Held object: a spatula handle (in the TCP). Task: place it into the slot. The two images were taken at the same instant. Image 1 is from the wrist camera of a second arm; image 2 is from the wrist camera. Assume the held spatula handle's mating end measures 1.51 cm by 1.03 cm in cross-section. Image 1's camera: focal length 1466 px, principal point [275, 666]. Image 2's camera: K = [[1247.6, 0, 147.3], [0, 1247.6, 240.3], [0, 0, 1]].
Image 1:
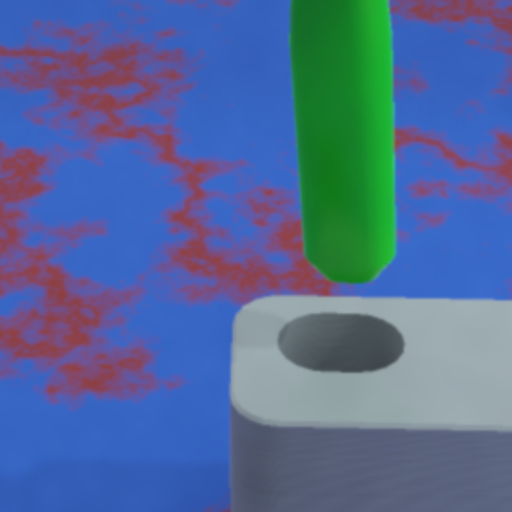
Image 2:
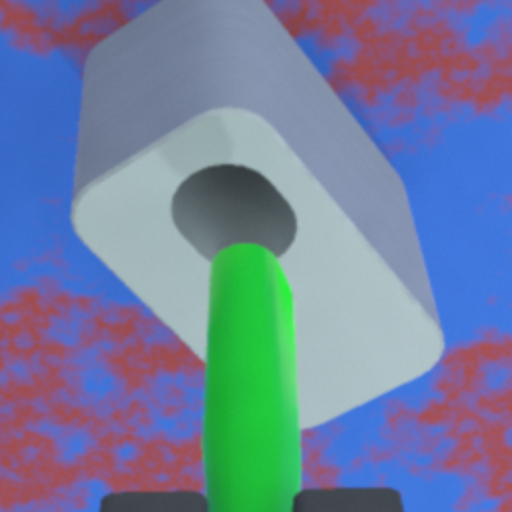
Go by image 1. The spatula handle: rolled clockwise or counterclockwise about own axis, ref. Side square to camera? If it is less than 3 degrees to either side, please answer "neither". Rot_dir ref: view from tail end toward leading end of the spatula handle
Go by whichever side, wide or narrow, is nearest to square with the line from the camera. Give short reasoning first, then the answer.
Across its leading end, its midline runs from [324, 270] to [377, 274]
Square to the camera, that would run from [323, 274] to [378, 270]
So it's rolled about 13° clockwise
Answer: clockwise

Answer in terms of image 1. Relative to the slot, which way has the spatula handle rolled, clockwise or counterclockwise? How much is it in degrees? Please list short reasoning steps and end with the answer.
Across its leading end, its midline runs from [324, 270] to [377, 274]
Matched to the slot, that would run from [323, 274] to [378, 270]
So it's rolled about 13° clockwise
Answer: 13 degrees clockwise

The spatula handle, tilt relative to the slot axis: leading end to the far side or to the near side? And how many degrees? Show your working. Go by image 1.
Leading end at [350, 272]
30 mm back along its center line: [343, 100]
If it were straight, that would be at [362, 99]
The difference has a component of 0.8 px to the near side
At about 3.24 px/mm, that's 0.8 / 3.24 = 0.2 mm
Its tail end leans asin(0.2 / 30) = 0° that way
Answer: 0 degrees

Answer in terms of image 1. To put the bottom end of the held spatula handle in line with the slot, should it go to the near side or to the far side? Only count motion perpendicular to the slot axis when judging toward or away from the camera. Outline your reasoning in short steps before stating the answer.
Image 1: leading end at [350, 272], slot at [341, 342]
Image 2: leading end at [251, 269], slot at [234, 218]
Let g be the gap along the axis, d the offset away from image 1's camera, and s the offset to the right in image 1
s ≈ 0.9 mm
In image 1 it looks 11.3 mm out along the axis: 0.81 g + 0.58 d = 11.3
In image 2 it looks 1.9 mm across the axis (right is positive): 0.88 d + 0.47 s = 1.9
Solving: g = 12.7 mm, d = 1.7 mm
Answer: near side

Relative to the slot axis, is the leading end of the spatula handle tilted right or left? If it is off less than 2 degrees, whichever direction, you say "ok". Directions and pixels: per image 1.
right

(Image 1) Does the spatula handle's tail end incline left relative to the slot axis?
yes
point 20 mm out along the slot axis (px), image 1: [347, 238]
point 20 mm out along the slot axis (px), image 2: [240, 303]
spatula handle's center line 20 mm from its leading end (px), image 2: [251, 355]
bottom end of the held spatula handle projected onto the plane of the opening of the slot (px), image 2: [246, 217]
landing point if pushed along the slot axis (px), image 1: [346, 336]
